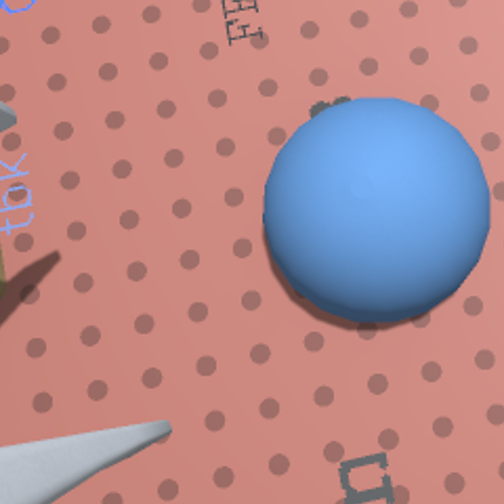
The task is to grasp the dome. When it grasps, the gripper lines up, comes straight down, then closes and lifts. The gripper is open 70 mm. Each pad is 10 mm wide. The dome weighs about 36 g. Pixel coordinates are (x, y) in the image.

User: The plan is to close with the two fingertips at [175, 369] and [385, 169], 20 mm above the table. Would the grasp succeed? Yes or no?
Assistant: No
